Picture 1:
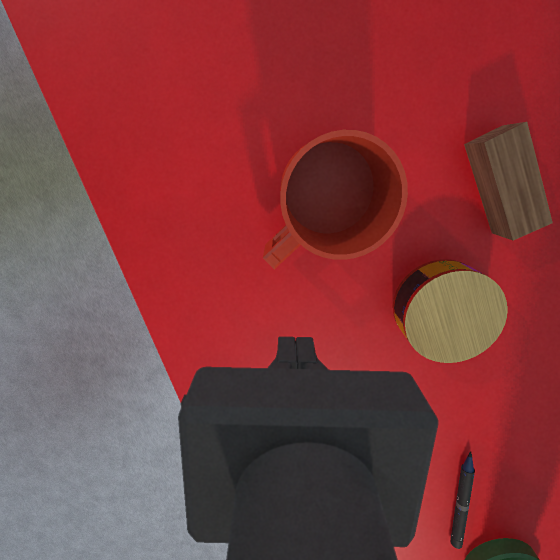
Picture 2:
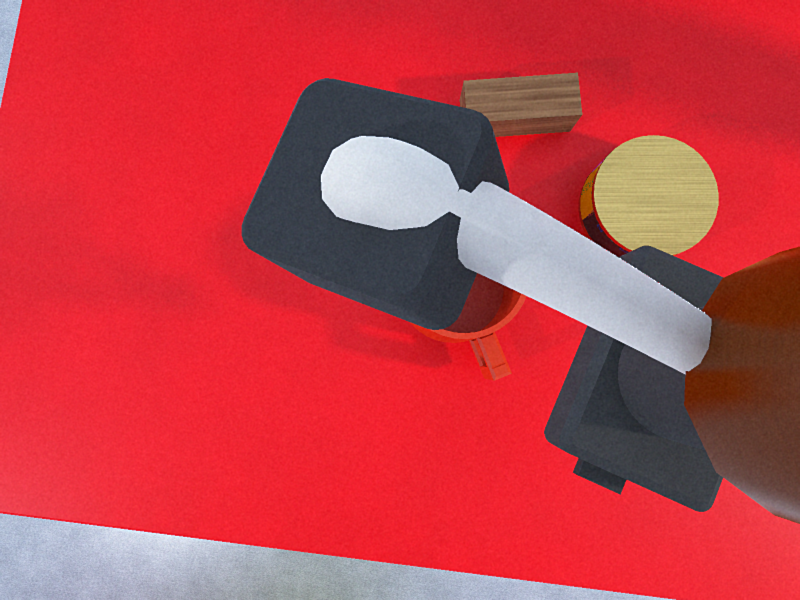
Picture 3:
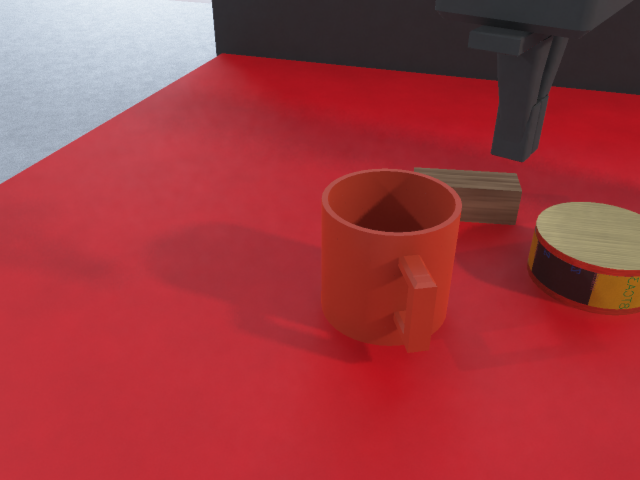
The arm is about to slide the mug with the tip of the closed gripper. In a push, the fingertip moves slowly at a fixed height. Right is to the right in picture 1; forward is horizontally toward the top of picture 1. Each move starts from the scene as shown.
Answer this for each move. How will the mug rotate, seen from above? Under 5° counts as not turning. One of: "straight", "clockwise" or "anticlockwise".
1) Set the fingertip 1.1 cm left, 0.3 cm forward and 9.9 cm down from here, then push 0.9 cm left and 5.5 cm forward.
clockwise
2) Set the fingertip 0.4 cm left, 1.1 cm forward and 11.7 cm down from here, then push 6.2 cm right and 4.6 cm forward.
anticlockwise
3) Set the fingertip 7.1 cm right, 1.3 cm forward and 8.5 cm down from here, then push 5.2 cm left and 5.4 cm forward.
clockwise
